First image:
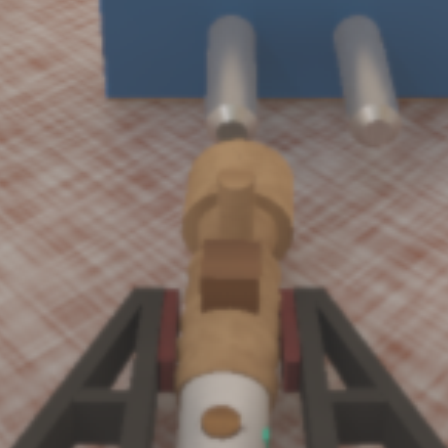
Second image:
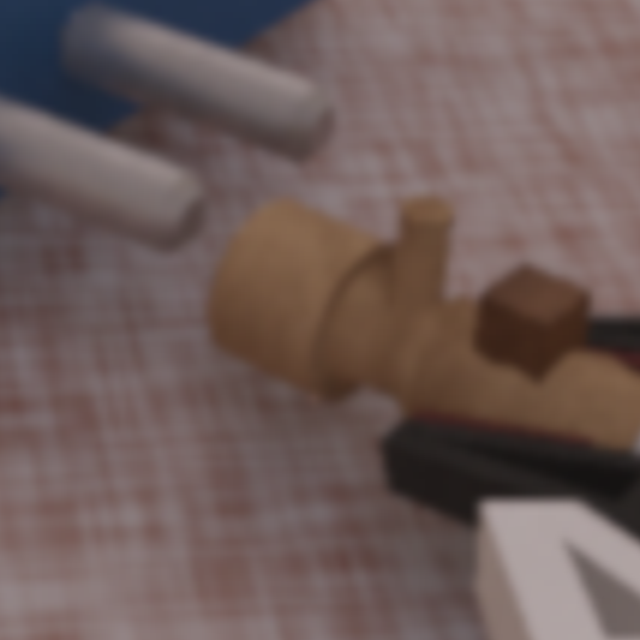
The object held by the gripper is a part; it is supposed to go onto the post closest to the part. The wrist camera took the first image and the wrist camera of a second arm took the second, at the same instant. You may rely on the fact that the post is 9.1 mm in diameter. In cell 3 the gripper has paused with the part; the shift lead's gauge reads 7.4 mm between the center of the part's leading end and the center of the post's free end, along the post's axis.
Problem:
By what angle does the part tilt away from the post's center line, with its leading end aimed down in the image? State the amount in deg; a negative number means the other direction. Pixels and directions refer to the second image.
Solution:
-2
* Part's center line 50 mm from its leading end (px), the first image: (223, 417)
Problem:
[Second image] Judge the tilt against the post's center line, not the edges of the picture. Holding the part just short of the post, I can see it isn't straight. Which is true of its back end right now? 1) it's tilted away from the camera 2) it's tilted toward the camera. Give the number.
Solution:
2
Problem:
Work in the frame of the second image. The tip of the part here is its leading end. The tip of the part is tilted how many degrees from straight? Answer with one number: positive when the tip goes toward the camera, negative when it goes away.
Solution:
-2°
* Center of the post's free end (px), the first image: (231, 132)
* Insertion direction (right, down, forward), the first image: [0.00, -0.53, 0.85]
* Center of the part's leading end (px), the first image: (241, 181)
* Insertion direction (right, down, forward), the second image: [-0.79, -0.35, 0.50]
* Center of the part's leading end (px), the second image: (257, 275)
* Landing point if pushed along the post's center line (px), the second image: (199, 251)
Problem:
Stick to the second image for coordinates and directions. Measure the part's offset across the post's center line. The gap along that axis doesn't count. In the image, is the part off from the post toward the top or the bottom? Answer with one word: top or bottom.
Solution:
bottom
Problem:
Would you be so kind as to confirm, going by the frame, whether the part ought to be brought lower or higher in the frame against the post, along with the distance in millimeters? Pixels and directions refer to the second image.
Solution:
Higher, 2.8 mm
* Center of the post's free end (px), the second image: (193, 219)
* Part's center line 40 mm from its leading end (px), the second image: (589, 428)
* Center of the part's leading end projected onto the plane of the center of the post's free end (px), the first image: (240, 154)
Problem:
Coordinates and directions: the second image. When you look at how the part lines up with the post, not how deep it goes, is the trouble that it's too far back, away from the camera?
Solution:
Yes
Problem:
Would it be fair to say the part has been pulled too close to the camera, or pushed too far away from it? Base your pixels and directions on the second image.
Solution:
pushed
